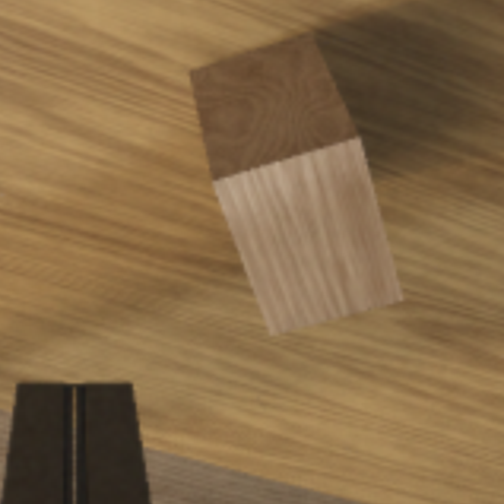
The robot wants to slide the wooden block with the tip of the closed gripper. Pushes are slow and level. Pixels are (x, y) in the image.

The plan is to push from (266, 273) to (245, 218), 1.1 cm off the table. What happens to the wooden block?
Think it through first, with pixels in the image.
In the image, it goes mostly up.
The center of mass is at (290, 180). Projected to the push's height, it's at (279, 146).
The push's line passes left of the center of mass.
Pushing up, left of the center of mass, turns it clockwise.
Answer: It slides, and turns clockwise by about 20° (seen from above).
